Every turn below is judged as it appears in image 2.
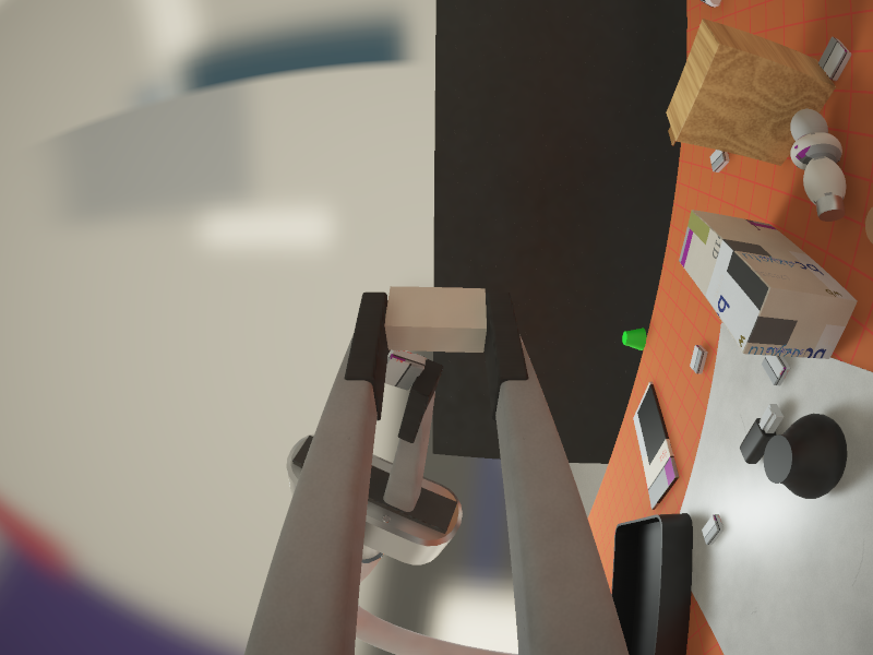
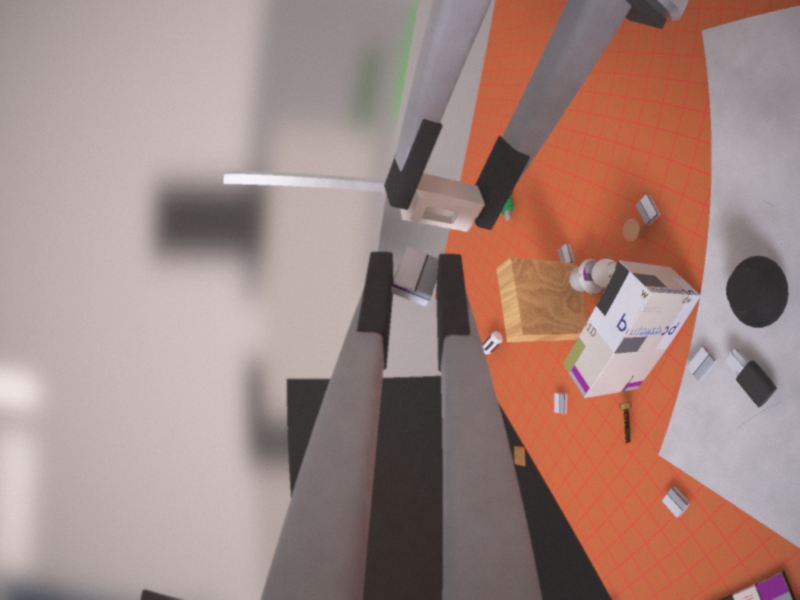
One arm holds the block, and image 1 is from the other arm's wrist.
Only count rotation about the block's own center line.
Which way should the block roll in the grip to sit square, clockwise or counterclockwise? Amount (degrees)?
15.2° counterclockwise
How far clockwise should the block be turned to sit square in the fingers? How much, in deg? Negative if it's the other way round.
-15.2
